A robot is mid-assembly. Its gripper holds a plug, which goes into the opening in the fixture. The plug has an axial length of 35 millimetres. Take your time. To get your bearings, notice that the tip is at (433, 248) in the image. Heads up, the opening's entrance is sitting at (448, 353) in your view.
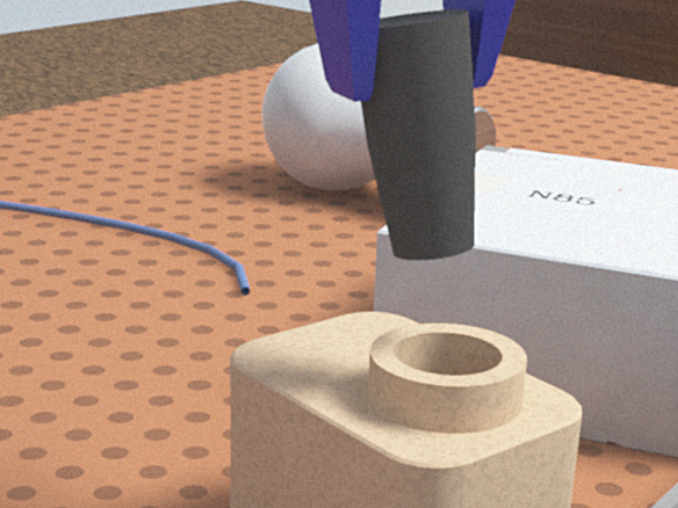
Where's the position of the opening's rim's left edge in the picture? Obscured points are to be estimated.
(393, 349)
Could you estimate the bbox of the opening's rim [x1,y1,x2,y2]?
[394, 332, 502, 375]
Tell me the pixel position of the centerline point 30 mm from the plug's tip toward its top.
(412, 53)
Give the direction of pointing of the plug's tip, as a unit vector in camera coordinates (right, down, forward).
[0.13, 0.93, 0.35]
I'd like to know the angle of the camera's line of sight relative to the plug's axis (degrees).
75 degrees
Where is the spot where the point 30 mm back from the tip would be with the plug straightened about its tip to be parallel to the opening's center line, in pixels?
(446, 54)
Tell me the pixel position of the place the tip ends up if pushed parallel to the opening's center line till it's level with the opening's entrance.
(427, 340)
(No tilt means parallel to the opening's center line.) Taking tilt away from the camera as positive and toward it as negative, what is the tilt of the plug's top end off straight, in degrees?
+4°
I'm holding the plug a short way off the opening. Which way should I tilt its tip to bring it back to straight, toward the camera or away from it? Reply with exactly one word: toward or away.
away
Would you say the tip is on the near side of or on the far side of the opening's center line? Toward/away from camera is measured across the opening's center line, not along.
far side
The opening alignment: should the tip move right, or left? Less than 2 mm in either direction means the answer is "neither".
right
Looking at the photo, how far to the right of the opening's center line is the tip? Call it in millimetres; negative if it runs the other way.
-3
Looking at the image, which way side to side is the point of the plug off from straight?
Right
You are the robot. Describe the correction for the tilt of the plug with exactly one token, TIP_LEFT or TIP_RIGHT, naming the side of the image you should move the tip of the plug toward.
TIP_LEFT
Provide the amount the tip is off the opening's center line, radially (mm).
6 mm
